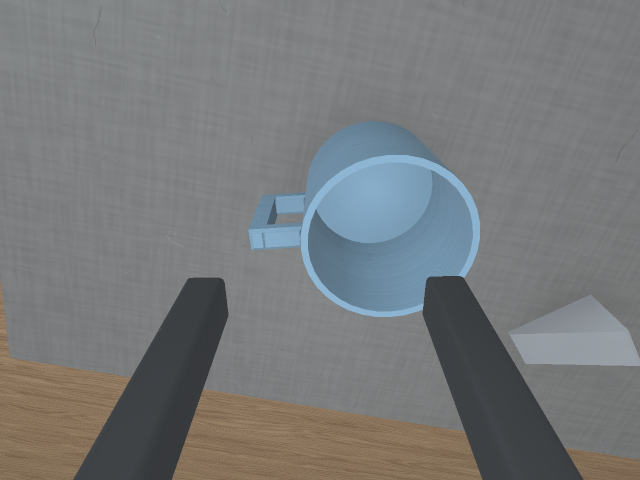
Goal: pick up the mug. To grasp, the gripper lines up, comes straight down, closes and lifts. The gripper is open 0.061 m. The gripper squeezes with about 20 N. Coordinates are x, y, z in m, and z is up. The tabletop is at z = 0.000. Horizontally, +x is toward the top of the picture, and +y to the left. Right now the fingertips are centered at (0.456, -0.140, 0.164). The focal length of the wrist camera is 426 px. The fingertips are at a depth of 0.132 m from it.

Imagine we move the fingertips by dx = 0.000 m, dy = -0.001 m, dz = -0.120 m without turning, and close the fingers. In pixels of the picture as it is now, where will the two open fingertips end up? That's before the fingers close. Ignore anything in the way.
(272, 181) and (380, 180)

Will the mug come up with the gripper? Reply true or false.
true
